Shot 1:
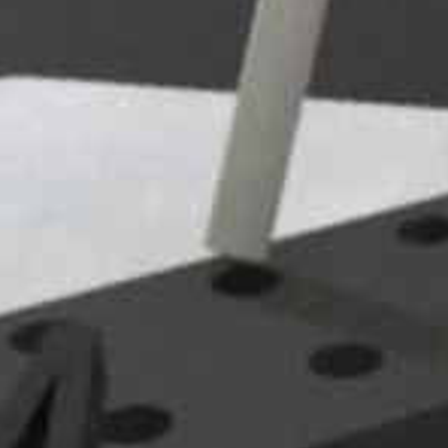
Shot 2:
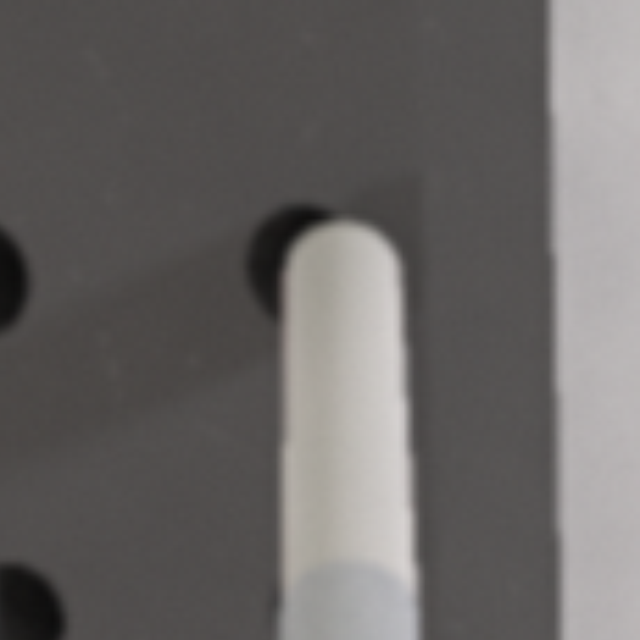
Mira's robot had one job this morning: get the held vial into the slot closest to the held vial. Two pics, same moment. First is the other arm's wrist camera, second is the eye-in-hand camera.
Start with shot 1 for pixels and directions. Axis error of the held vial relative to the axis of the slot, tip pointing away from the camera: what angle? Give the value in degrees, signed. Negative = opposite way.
-23.2
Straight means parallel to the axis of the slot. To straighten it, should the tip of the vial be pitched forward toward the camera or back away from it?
The tip should be pitched back away from the camera.
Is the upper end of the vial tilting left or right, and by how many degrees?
Right, 18.9 degrees
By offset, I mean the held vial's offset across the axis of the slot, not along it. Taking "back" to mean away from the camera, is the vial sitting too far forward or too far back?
too far back
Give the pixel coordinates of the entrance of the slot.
[246, 281]
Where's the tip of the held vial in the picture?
[234, 256]
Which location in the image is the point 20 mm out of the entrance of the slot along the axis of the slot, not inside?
[233, 158]
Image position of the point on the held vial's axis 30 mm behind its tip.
[278, 65]
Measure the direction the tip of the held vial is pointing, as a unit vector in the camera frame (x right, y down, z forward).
[-0.23, 0.97, 0.08]
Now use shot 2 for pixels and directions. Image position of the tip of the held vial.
[343, 270]
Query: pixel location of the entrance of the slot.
[303, 267]
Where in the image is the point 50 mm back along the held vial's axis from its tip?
[349, 603]
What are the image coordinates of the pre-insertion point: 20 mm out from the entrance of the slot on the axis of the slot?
[238, 281]
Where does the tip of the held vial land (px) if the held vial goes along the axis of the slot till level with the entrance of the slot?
[349, 268]
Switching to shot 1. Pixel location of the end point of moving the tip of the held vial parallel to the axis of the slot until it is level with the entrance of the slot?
[235, 270]
